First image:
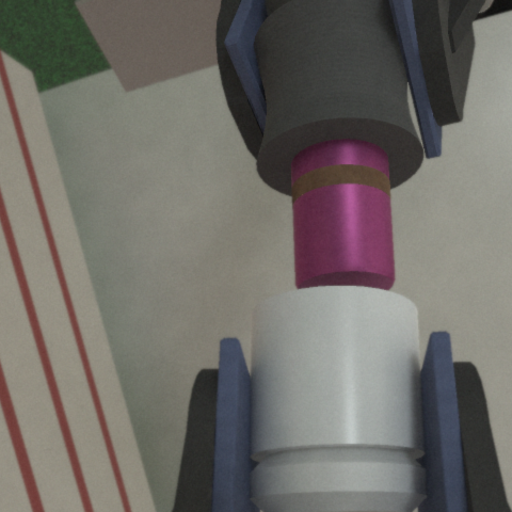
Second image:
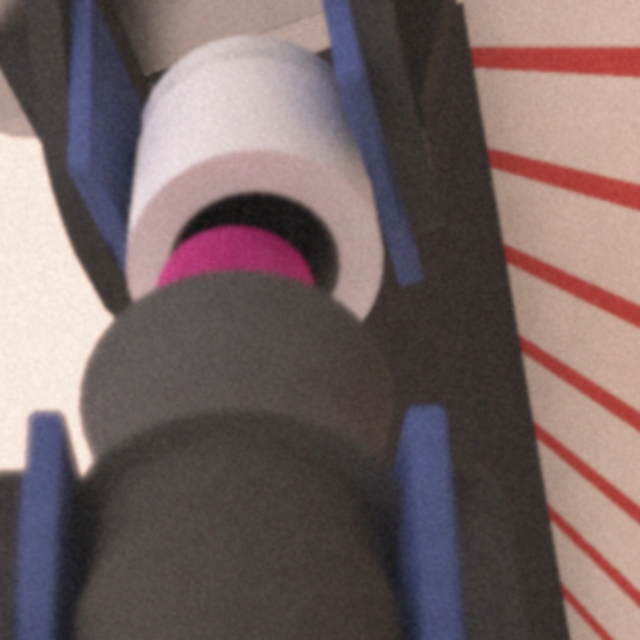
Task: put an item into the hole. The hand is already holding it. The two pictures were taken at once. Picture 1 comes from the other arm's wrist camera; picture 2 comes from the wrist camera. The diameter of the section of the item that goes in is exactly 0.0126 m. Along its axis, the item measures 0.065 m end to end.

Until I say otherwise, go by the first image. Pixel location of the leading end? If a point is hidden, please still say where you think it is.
[345, 287]

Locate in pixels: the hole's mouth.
[333, 316]

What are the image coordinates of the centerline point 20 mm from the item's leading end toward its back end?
[338, 139]

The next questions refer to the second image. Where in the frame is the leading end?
[234, 297]

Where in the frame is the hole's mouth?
[254, 269]

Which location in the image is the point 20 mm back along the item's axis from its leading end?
[235, 440]

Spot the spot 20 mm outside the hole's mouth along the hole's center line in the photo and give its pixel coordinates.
[259, 420]

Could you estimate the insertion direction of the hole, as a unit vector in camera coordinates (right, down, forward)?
[0.02, -0.67, 0.75]

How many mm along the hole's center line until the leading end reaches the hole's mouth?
3.7 mm

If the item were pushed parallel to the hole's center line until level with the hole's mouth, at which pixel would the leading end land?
[234, 272]

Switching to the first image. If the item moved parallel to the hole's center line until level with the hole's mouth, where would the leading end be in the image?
[346, 315]

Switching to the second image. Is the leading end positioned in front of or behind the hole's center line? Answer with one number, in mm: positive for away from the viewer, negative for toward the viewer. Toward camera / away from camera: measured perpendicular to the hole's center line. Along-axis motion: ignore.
0.2

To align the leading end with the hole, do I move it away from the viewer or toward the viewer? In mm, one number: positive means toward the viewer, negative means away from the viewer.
0.2

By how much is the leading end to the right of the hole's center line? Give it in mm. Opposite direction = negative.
-1.6

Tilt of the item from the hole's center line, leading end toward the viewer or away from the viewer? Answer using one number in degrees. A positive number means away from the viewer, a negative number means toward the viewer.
4

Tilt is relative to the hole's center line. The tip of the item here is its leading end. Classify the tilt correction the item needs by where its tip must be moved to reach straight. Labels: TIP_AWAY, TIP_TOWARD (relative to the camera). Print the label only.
TIP_TOWARD

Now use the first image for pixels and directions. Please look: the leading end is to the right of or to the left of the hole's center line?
right
